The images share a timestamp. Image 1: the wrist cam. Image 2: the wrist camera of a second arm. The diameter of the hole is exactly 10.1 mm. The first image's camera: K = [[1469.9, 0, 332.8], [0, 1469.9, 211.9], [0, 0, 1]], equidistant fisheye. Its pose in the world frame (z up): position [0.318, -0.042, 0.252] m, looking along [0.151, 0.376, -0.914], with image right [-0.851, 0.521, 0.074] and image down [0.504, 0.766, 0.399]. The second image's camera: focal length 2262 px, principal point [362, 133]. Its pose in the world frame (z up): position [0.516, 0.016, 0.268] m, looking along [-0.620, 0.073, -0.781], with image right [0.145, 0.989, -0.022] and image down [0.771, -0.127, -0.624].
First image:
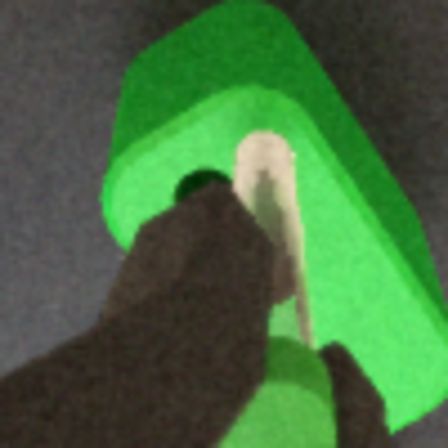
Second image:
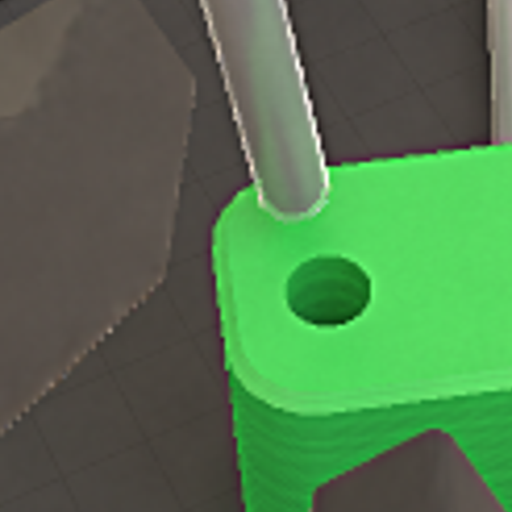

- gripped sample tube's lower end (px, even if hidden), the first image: [263, 158]
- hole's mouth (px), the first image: [206, 199]
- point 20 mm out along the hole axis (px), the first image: [205, 257]
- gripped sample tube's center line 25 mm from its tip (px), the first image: [265, 206]
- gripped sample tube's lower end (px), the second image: [295, 196]
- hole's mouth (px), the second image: [328, 290]
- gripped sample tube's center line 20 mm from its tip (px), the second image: [265, 85]
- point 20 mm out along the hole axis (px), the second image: [322, 187]
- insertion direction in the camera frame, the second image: [0.02, 0.62, 0.78]
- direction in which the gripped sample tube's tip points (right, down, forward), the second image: [0.15, 0.64, 0.75]
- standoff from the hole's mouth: 4 mm
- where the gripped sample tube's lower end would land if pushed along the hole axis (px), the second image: [297, 215]
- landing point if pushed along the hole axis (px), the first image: [263, 149]
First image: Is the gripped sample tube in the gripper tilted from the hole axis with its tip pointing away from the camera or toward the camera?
away
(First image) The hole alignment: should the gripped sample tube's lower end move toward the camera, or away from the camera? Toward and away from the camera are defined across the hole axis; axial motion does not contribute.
away
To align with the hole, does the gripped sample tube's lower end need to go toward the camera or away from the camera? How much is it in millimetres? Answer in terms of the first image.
away, 8 mm
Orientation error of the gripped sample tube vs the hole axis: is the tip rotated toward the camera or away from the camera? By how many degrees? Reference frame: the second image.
toward, 2°
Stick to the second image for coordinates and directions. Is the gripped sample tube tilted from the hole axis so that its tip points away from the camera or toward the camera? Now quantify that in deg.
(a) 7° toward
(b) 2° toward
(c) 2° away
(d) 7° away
b
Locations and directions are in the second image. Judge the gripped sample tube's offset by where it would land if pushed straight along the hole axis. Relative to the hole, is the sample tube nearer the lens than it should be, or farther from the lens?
Farther
